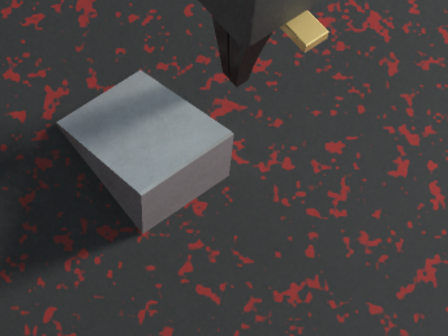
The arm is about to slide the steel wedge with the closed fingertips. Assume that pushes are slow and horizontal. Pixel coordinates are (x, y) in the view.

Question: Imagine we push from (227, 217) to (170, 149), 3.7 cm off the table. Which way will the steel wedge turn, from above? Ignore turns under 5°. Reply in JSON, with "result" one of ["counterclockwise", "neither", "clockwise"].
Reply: {"result": "neither"}
